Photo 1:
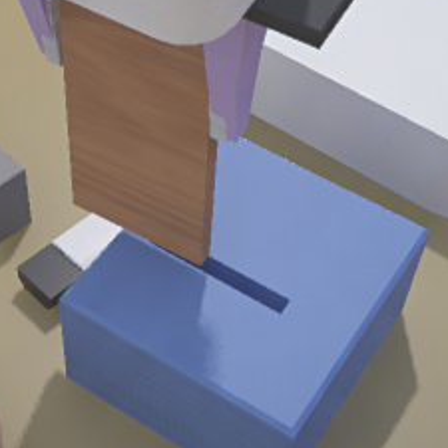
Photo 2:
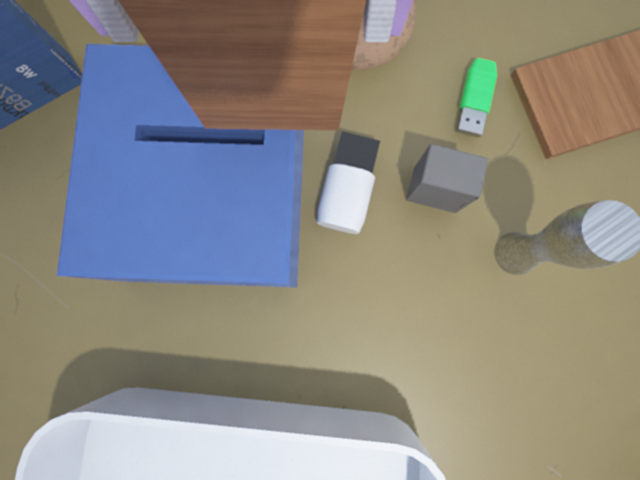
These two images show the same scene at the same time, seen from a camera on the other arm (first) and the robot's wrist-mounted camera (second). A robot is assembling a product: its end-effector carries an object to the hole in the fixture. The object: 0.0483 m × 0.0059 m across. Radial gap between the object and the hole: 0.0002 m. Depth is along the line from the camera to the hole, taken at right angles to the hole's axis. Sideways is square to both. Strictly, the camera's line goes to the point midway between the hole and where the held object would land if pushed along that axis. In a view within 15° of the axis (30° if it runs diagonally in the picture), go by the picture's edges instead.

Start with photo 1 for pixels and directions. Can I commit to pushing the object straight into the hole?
No. Swing the object's top 4° nearer to the camera, pivoting on its tip. Move the object 26 mm to the right and 11 mm nearer to the camera. Then guide it straight in.
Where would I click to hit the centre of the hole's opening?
(219, 270)
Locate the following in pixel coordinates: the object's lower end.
(140, 228)
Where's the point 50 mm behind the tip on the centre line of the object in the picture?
(139, 114)
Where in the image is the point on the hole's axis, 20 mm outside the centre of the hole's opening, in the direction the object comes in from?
(223, 232)
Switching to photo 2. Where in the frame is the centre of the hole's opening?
(199, 134)
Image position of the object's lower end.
(272, 121)
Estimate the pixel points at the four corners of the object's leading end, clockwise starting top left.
(205, 112), (338, 115), (338, 130), (205, 128)
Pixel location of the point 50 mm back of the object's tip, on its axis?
(254, 40)
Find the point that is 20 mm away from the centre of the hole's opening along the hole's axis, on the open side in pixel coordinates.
(181, 110)
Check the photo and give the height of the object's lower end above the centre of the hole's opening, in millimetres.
5 mm
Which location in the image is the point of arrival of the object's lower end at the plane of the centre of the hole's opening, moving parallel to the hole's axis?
(274, 128)
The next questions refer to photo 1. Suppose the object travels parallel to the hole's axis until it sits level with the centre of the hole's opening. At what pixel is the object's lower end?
(140, 238)
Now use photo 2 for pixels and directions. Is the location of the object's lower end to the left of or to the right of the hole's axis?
right
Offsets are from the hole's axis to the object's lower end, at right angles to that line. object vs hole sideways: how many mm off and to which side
26 mm, right
